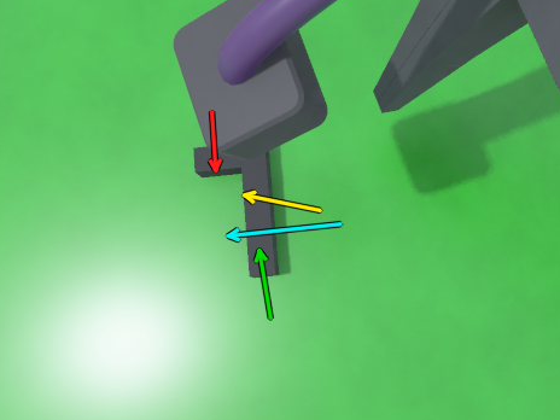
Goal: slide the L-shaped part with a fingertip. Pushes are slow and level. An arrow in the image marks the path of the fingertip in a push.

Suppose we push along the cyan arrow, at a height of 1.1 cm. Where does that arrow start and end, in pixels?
From [340, 224] to [228, 235]

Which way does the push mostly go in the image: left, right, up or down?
left

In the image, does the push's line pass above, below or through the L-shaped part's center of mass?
Below it

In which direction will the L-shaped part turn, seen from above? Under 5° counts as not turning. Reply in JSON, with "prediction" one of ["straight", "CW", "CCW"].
{"prediction": "CW"}
